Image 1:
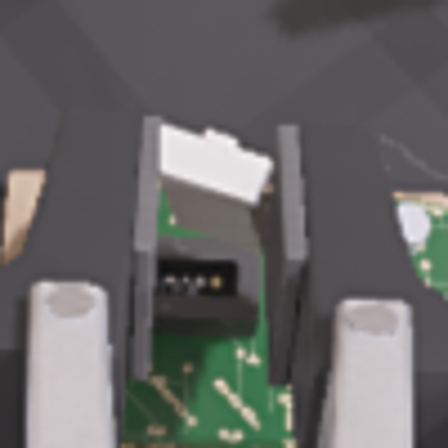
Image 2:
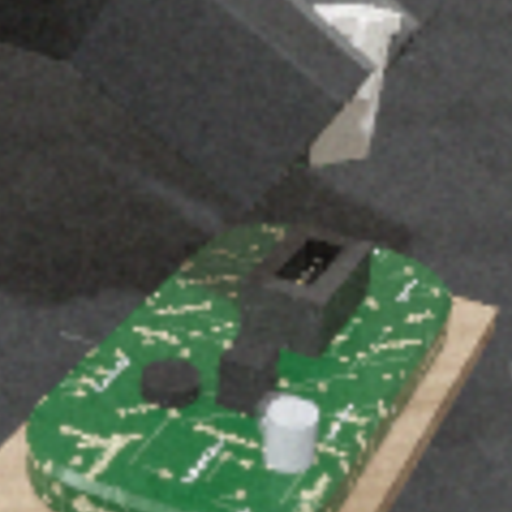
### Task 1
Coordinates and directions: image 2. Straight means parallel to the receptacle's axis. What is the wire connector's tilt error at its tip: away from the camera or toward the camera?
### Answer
The tip is off by 9° toward the camera.
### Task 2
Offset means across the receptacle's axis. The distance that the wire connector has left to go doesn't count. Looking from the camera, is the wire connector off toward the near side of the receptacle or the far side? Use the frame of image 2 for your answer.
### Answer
Near side
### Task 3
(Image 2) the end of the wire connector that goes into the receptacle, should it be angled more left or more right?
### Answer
right
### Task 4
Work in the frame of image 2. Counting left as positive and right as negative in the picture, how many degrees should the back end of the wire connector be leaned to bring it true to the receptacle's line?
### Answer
4°
